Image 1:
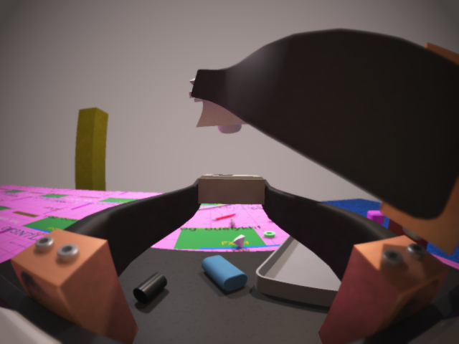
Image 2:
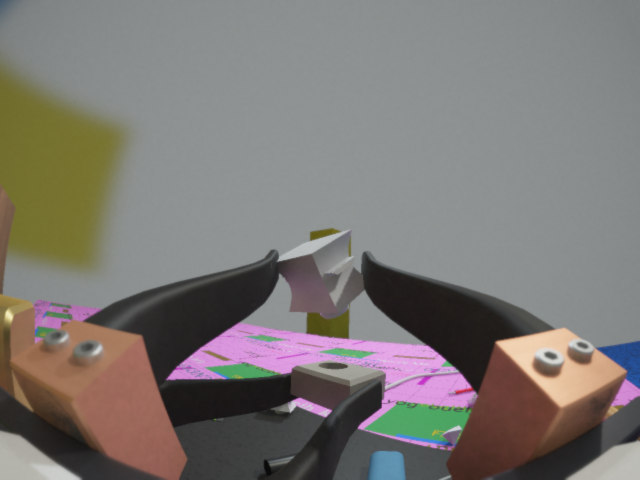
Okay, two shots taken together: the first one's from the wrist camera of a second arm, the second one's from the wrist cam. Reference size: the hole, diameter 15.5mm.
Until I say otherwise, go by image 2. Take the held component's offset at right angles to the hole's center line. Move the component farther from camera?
Yes
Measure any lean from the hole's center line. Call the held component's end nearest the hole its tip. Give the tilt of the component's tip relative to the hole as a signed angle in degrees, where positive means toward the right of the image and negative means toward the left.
+25°
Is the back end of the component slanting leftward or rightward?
It slants leftward.
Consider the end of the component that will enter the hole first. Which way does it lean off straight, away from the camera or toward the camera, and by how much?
Away from the camera, 22°
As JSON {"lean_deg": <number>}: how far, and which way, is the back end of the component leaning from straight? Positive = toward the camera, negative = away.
{"lean_deg": 22}
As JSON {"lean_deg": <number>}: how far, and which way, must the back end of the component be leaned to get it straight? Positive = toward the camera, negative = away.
{"lean_deg": -22}
